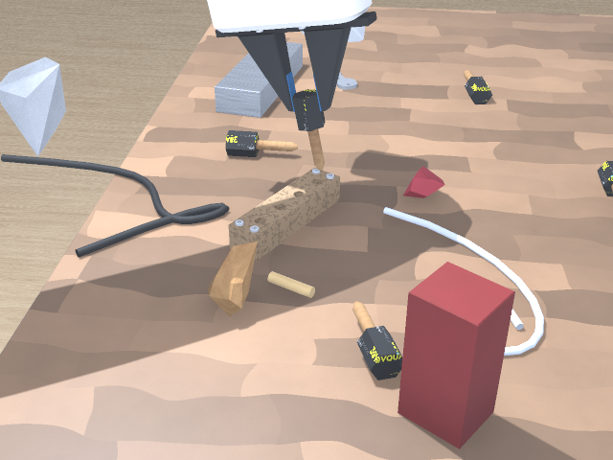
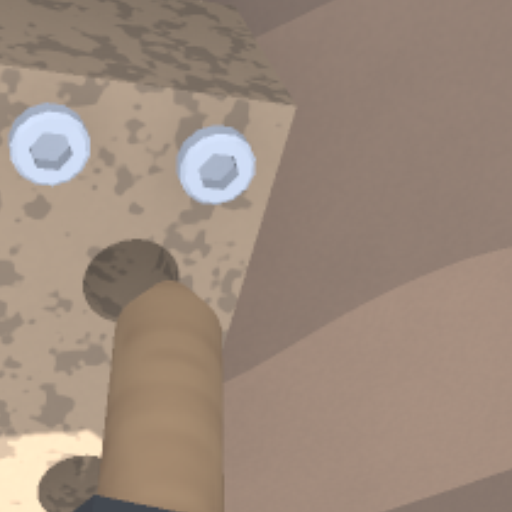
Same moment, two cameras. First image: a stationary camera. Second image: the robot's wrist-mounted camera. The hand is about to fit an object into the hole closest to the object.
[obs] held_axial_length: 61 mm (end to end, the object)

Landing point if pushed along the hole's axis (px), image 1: x=320, y=179
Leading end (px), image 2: x=170, y=301
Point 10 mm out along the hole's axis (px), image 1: x=317, y=170
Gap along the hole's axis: 9 mm
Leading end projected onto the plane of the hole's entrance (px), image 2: x=148, y=240
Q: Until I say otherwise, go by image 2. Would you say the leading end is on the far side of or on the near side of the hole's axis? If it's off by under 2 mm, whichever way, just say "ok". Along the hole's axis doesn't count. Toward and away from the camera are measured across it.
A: Near side
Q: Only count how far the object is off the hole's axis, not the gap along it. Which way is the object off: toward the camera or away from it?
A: Toward the camera, 3 mm.
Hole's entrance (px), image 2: x=131, y=282
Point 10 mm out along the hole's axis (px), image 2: x=153, y=349
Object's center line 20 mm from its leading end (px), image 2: x=162, y=463
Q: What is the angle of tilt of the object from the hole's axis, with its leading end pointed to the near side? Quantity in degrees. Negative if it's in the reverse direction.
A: -4.8
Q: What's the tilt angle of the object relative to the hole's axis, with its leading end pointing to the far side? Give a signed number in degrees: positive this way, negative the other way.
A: +4.8
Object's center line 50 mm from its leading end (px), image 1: x=308, y=107
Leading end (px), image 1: x=320, y=169
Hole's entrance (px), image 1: x=316, y=181
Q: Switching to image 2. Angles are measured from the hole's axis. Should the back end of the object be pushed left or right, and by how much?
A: Right, 11.9°
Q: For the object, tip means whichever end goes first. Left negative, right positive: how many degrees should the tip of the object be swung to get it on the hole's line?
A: -11.9°
